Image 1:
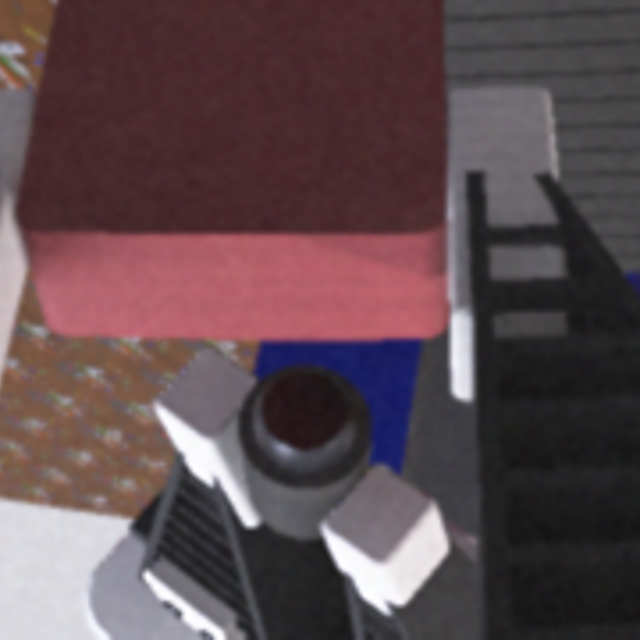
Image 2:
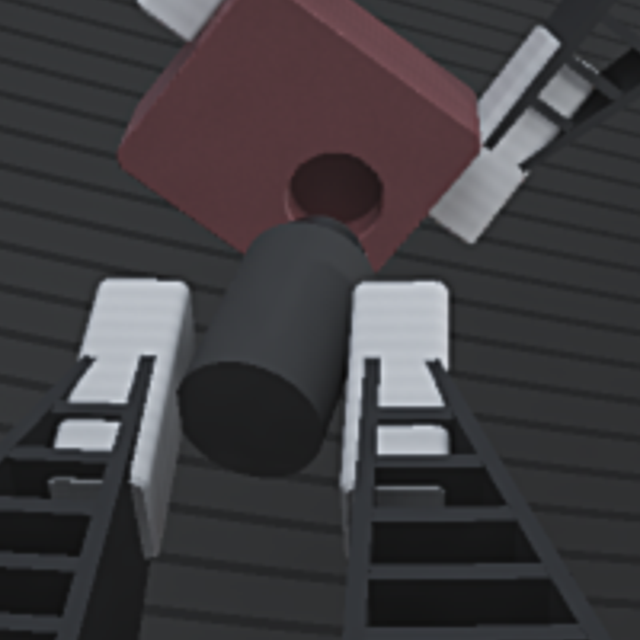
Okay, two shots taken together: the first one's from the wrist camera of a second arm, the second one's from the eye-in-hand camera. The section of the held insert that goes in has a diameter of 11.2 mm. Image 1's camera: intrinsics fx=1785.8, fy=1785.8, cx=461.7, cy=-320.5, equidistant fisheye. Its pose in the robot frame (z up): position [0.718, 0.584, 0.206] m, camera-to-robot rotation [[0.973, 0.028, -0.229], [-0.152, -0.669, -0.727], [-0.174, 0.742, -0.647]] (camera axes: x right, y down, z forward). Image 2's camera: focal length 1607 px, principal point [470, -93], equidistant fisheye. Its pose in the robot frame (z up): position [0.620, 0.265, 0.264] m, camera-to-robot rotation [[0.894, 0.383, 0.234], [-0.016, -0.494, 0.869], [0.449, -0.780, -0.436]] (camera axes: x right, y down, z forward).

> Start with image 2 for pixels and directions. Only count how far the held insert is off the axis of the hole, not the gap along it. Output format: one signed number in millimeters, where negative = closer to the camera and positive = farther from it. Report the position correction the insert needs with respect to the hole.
8.2
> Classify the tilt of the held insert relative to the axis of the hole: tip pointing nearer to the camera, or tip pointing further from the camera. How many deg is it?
11° nearer
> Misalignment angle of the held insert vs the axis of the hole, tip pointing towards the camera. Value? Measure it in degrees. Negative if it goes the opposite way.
+11
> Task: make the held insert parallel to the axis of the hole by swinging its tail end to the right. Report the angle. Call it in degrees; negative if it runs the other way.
+11
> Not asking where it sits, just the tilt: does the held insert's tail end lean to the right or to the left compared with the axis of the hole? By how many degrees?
11° left
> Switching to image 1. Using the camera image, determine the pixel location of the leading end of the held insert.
[304, 411]
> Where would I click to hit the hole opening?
[334, 183]
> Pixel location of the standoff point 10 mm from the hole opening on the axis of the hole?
[339, 245]
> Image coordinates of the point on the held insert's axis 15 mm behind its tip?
[306, 449]
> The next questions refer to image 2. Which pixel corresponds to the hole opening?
[334, 198]
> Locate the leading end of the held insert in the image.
[322, 249]
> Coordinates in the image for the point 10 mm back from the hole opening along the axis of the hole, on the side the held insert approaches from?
[331, 231]
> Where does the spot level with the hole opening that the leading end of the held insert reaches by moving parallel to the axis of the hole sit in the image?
[334, 141]
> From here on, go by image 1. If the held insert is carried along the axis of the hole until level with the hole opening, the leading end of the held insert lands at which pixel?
[280, 235]
